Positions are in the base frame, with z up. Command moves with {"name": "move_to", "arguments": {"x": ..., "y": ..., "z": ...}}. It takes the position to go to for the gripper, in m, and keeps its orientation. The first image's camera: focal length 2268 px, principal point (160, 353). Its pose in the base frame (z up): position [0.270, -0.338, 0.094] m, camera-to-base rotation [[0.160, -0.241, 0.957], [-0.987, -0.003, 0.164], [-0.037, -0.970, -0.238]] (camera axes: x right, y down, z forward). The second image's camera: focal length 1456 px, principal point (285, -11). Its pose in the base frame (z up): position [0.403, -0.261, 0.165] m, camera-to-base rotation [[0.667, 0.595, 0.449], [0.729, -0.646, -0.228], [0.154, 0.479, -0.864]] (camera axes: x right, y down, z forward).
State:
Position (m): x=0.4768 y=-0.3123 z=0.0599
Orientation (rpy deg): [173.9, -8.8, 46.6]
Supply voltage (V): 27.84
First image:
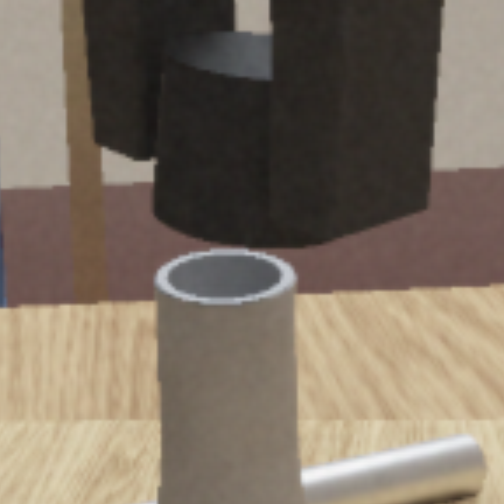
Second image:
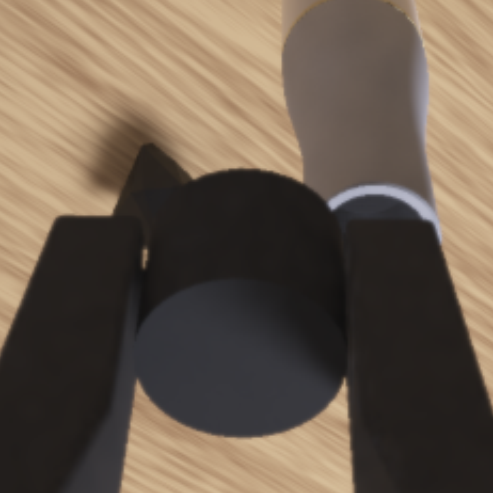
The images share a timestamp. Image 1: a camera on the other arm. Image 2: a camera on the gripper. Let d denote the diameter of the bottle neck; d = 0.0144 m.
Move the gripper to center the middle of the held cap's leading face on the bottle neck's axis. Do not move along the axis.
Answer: {"name": "move_to", "arguments": {"x": 0.4908, "y": -0.3078, "z": 0.0628}}
